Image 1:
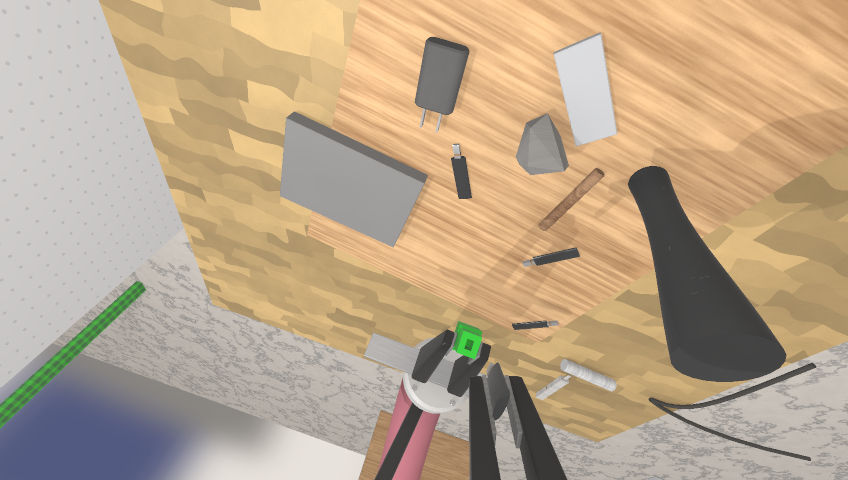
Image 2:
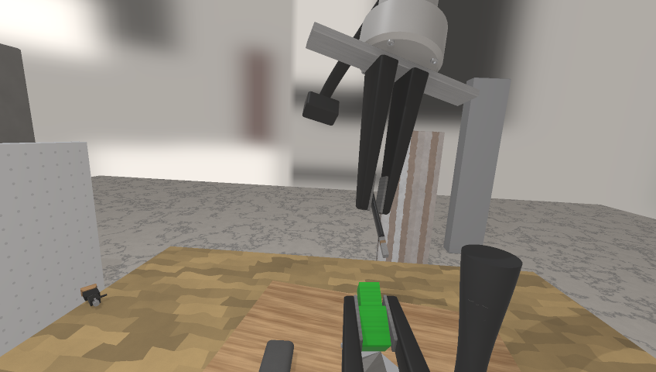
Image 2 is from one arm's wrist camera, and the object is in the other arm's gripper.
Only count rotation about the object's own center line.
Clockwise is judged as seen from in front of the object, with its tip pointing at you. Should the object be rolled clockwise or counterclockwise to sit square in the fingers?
Clockwise

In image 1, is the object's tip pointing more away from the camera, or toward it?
Away

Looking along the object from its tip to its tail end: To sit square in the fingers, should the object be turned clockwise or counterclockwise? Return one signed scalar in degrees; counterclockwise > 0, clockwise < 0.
-28

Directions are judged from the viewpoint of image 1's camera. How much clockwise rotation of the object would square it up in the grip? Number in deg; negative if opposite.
-28

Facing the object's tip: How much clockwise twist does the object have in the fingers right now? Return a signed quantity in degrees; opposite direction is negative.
-28
